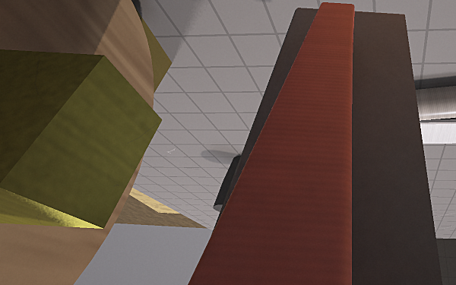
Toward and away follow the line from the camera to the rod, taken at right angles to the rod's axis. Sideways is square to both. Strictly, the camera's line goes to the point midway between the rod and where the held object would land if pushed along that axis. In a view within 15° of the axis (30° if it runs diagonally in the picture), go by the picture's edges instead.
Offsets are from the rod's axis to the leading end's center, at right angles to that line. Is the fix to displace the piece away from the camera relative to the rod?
Yes
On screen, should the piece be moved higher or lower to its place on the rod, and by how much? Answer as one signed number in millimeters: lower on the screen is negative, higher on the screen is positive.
+4.2 mm
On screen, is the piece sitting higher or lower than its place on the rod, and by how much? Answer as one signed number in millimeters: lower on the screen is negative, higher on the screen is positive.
-4.2 mm
